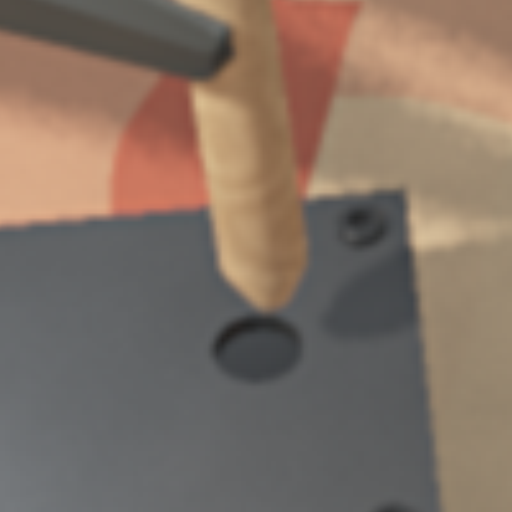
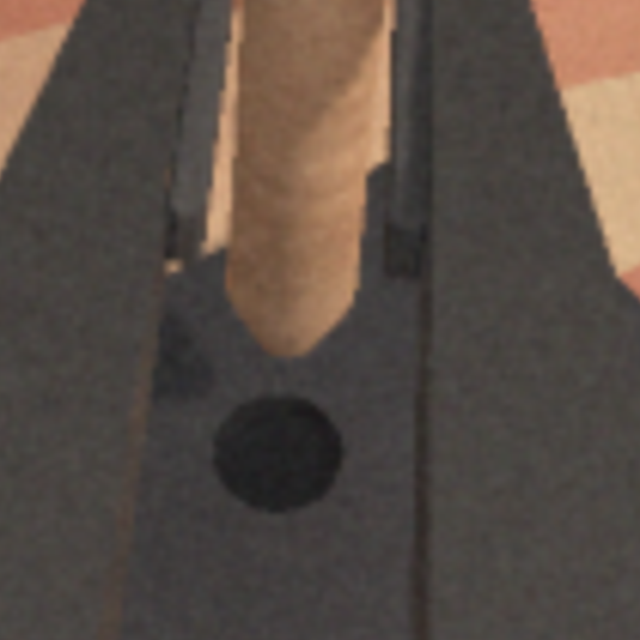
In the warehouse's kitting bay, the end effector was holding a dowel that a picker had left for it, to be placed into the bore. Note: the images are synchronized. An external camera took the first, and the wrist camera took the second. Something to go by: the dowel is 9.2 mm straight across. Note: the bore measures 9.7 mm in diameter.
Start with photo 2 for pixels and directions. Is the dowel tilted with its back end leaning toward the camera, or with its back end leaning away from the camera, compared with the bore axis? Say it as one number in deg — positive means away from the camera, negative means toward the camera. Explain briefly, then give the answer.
Tip at (287, 329)
30 mm back along its center line: (310, 43)
If it were straight, that would be at (309, 37)
The difference has a component of 5.9 px toward the camera
At about 11.37 px/mm, that's 5.9 / 11.37 = 0.5 mm
Its back end leans asin(0.5 / 30) = 1° that way, so its tip points away from the camera
Answer: -1
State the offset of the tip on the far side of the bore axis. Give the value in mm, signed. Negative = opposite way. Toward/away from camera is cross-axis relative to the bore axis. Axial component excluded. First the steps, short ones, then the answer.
Photo 2: tip at (287, 329), bore at (277, 451)
Photo 1: tip at (270, 292), bore at (257, 348)
Let g be the gap along the axis, d the offset away from photo 2's camera, and s the offset to the right in photo 2
s ≈ 0.0 mm
In photo 2 it looks 8.2 mm out along the axis: 0.55 g + 0.83 d = 8.2
In photo 1 it looks 5.6 mm out along the axis: 0.65 g - 0.49 d - 0.58 s = 5.6
Solving: g = 10.7 mm, d = 2.8 mm
Answer: 2.8
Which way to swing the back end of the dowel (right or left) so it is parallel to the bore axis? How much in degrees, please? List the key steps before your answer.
Tip at (287, 329)
30 mm back along its center line: (310, 43)
If it were straight, that would be at (309, 37)
The difference has a component of 0.9 px right
At about 15.43 px/mm, that's 0.9 / 15.43 = 0.1 mm
Its back end leans asin(0.1 / 30) = 0° that way
Answer: 0°
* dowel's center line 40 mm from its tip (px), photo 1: (228, 24)
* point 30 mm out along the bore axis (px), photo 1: (231, 158)
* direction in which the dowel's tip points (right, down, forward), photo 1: [0.00, 0.55, 0.84]
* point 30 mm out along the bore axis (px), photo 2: (298, 181)
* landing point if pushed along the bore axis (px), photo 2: (280, 418)
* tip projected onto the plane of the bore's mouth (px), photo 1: (279, 358)
